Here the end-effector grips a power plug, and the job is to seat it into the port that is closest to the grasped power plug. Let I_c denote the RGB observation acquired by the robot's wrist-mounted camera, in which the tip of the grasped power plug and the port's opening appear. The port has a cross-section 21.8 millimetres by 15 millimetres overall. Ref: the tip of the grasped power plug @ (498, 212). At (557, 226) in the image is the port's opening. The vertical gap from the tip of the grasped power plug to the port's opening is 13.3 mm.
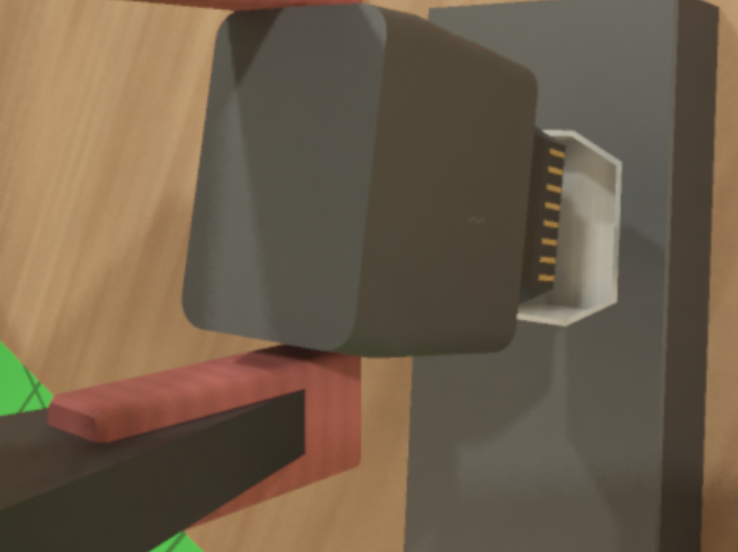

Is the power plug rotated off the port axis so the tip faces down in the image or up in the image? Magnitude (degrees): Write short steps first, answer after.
Tip at (498, 212)
30 mm back along its center line: (337, 180)
If it were straight, that would be at (310, 214)
The difference has a component of 33.0 px up in the image
At about 11.68 px/mm, that's 33.0 / 11.68 = 2.8 mm
Its back end leans asin(2.8 / 30) = 5° that way, so its tip points down in the image
=> down, 5 deg
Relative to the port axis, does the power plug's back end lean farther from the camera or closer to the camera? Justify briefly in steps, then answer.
If it were straight, the power plug would be seen about 33° from end-on
It's seen about 28° from end-on
Its back end leans 33 - 28 = 5° closer to the camera, so its tip points farther from the camera
=> closer
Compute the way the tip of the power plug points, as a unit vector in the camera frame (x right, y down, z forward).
[0.53, 0.16, 0.83]
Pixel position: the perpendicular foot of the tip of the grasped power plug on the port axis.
(496, 229)
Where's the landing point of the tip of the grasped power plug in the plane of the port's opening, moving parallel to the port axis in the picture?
(558, 211)
